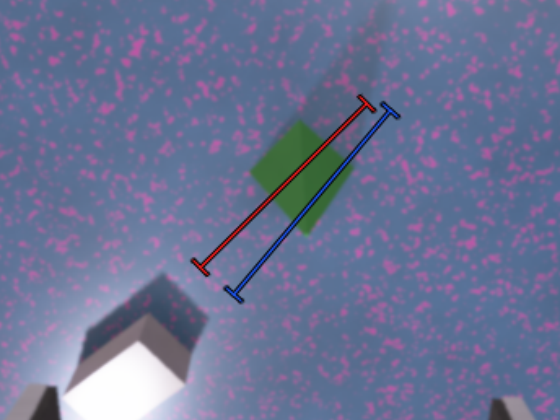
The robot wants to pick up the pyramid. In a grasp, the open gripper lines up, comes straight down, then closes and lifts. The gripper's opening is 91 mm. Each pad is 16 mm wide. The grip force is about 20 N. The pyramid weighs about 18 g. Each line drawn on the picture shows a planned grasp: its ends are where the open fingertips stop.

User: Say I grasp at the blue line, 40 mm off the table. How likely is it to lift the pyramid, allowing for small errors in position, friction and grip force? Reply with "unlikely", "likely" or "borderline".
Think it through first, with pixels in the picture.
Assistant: Open fingertips: [233, 294] and [390, 110]
Way in: clear.
The fingers overlap it by 19 mm from their tips.
Width at the pads: 11 mm
Once gripped, the pads press on it about 15° from head-on.
Weight: about 18 g
Center of mass: [302, 184], 0 mm horizontally from the middle of where it's gripped
The pads can hold that.
Answer: likely
